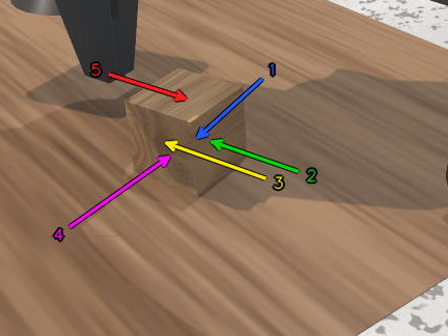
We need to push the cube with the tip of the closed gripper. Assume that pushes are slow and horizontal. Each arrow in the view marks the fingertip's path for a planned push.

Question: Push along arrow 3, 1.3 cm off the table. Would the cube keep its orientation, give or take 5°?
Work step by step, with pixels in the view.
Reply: The push goes from (264, 178) to (167, 143).
In the view, it goes mostly left.
The center of mass is at (187, 129).
The push's line passes below the center of mass.
Pushing left, below the center of mass, turns it clockwise.
Answer: No
